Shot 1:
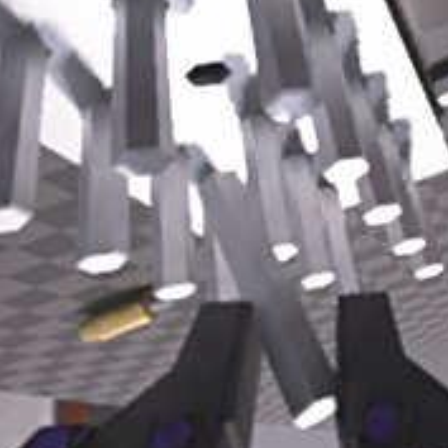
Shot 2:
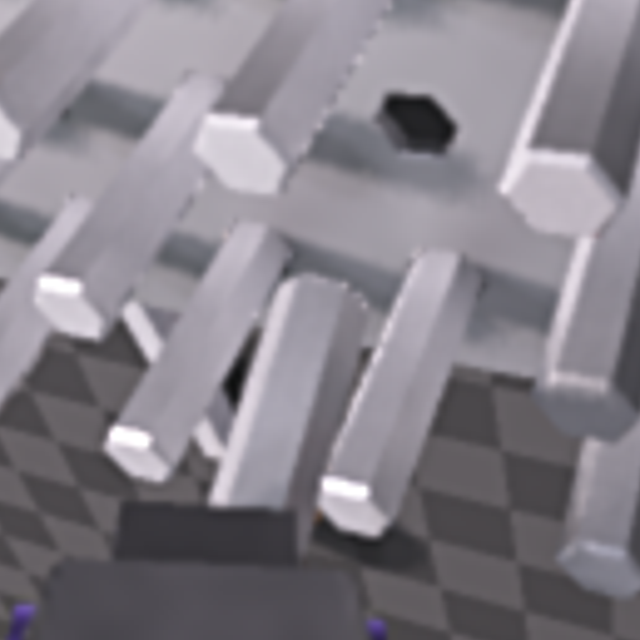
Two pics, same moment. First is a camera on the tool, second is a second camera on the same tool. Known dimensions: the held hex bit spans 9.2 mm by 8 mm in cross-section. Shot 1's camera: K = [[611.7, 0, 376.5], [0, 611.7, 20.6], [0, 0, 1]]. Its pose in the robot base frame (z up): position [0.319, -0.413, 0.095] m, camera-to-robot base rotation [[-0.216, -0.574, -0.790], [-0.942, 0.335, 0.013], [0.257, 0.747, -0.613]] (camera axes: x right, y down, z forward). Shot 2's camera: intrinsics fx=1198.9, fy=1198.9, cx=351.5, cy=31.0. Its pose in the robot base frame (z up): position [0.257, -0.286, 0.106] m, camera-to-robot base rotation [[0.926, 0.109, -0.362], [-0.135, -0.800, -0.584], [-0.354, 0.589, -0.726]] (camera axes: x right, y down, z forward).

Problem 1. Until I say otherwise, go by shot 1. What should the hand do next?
Tilt the held hex bit's tail end 14° left and 8° to the far side, pivoting on its tip. Roll it 13° counterclockwise, as seen from its tail end. Shift the held hex bit 0.7 mm to the near side. Then slide it straight in.
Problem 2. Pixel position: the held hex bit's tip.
(218, 183)
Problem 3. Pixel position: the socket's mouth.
(207, 74)
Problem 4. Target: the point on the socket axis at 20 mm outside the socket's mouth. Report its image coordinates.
(216, 157)
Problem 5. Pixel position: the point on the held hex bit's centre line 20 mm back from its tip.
(259, 273)
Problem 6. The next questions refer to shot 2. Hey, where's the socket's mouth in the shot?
(416, 126)
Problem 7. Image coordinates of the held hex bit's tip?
(326, 292)
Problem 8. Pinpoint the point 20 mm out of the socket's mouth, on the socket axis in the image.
(351, 258)
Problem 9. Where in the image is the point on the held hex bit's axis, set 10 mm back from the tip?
(296, 394)
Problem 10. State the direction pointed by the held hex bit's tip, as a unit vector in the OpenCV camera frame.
[0.26, -0.80, 0.54]
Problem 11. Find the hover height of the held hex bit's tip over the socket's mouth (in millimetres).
25.1 mm
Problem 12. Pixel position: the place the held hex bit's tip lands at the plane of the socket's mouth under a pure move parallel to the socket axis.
(410, 122)
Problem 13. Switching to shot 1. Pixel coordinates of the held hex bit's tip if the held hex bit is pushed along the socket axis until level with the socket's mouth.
(207, 77)
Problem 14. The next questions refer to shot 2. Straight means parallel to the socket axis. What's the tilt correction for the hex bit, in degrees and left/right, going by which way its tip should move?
9° right
